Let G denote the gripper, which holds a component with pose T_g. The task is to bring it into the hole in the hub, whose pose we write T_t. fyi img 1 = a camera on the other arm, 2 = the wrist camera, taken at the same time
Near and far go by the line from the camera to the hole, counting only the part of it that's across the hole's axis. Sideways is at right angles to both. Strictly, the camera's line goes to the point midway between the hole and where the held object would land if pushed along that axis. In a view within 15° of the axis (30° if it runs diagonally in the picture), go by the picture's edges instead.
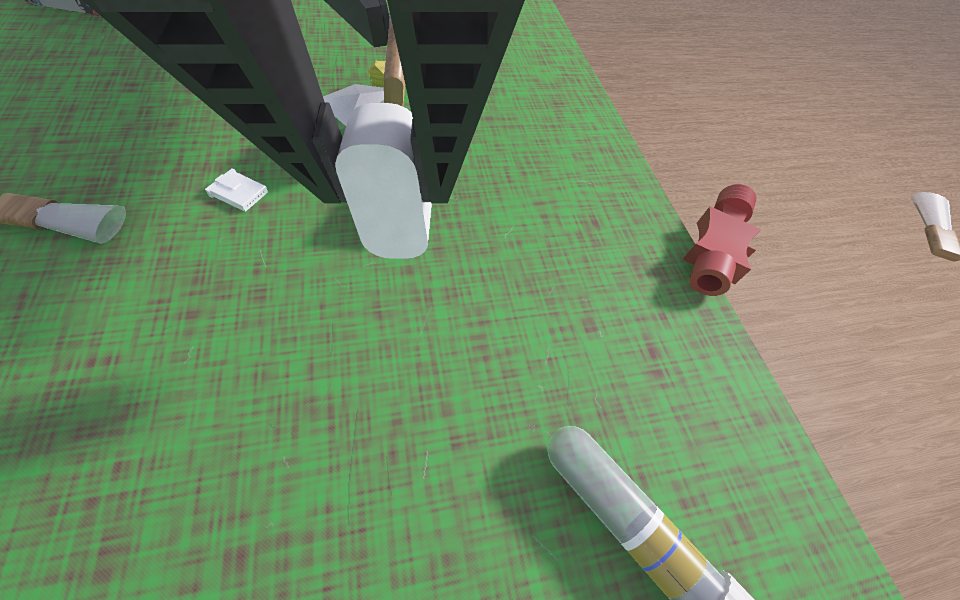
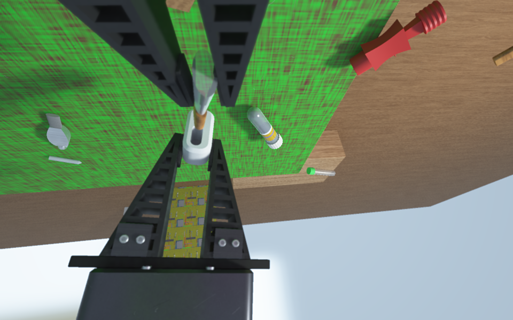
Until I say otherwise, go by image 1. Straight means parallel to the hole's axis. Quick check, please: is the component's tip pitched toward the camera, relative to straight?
No
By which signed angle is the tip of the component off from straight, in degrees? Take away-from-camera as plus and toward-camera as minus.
+18.0°
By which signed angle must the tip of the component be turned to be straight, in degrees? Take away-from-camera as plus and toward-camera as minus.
-18.0°
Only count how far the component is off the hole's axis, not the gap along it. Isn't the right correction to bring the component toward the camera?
No
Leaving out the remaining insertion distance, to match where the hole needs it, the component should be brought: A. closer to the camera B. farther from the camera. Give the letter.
B
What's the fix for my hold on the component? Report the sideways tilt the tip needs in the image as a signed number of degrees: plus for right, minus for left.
-4.9°
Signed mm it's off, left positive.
0.7 mm
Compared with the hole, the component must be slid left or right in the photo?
Right
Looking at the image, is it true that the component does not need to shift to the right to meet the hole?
No
